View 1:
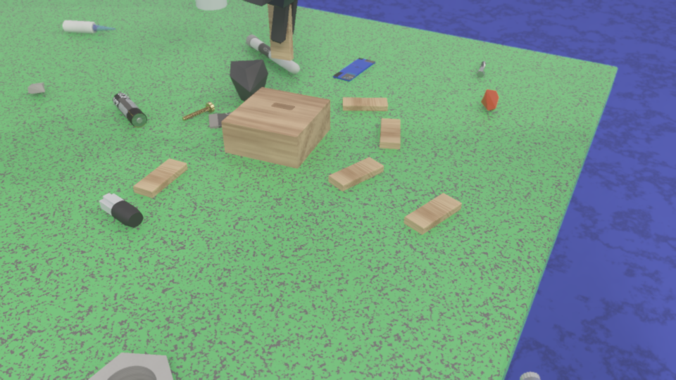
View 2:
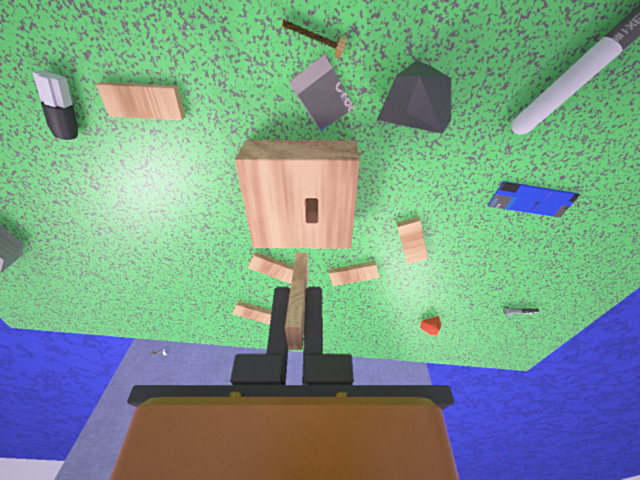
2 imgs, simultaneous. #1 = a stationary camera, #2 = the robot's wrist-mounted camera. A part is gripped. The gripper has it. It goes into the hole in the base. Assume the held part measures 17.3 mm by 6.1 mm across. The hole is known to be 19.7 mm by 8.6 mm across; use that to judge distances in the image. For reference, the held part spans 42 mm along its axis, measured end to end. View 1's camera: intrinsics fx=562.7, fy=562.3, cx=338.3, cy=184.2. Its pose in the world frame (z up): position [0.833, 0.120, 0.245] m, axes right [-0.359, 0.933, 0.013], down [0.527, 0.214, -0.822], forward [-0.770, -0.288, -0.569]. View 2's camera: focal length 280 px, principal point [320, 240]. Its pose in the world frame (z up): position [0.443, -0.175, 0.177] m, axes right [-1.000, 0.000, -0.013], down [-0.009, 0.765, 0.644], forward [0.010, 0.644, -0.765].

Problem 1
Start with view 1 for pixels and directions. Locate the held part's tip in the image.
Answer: [282, 57]
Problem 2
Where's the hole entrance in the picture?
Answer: [283, 106]
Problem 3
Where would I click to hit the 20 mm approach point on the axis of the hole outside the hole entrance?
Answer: [282, 84]
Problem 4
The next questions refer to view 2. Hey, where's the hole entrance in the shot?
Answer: [311, 211]
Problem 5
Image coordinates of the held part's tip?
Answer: [302, 264]
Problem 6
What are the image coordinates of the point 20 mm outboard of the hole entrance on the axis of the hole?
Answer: [310, 230]
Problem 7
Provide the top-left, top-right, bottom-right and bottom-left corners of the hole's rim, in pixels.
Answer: [304, 197], [318, 197], [318, 223], [305, 223]
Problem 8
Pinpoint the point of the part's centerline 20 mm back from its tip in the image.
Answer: [298, 295]
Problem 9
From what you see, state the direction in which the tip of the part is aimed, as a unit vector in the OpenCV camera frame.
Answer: [0.03, -0.64, 0.77]
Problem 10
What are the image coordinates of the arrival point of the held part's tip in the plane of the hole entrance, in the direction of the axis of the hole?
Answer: [306, 215]
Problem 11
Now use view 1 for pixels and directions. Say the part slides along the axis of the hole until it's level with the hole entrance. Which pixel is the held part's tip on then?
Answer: [284, 108]
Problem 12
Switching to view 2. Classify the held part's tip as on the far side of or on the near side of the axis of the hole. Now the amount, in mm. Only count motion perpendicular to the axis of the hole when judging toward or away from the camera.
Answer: 3.4 mm to the far side
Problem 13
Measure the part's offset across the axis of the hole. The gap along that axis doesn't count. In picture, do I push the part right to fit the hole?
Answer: Yes
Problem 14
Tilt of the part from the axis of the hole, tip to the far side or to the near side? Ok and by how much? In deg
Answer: 0.1° to the far side
